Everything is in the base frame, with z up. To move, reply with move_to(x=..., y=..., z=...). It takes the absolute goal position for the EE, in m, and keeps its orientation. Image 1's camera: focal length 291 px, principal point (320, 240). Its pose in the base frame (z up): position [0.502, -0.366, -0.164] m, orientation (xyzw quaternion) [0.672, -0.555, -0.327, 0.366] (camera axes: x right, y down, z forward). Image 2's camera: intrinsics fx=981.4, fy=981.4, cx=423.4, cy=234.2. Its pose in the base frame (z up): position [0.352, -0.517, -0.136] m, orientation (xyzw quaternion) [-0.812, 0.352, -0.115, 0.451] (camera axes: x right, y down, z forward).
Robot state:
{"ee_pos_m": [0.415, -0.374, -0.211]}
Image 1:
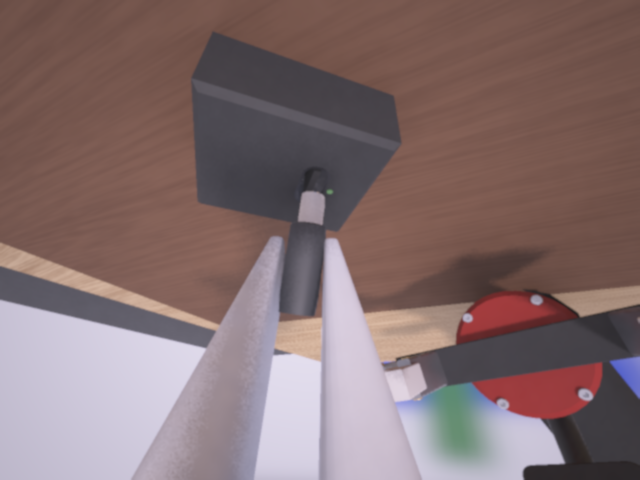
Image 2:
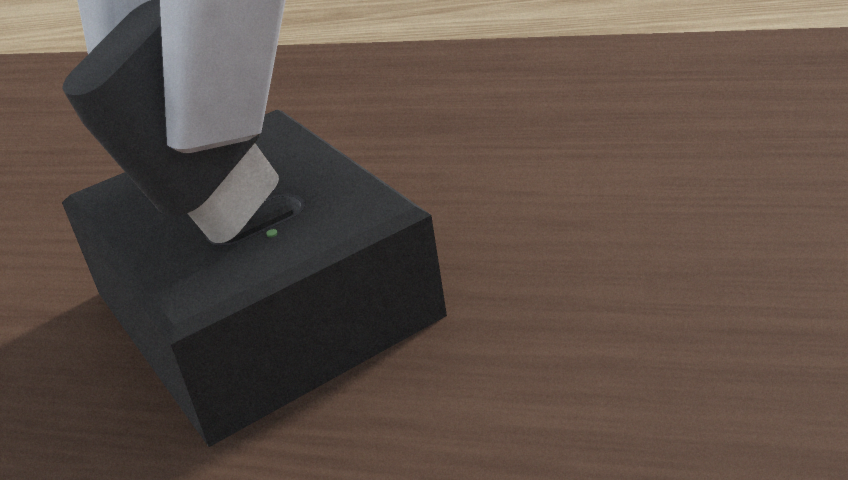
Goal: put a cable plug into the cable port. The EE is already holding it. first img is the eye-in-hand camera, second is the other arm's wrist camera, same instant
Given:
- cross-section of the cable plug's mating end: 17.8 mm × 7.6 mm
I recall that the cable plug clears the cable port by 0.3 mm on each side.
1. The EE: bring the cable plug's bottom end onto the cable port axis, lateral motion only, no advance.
move_to(x=0.417, y=-0.373, z=-0.211)

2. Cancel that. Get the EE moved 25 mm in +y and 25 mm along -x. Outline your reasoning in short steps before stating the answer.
Now at [0.415, -0.374, -0.211]
Move by [-0.025, 0.025, 0.000]
x: 0.415 - 0.025 = 0.390
y: -0.374 + 0.025 = -0.349
z: -0.211 + 0.000 = -0.211
Answer: move_to(x=0.390, y=-0.349, z=-0.211)
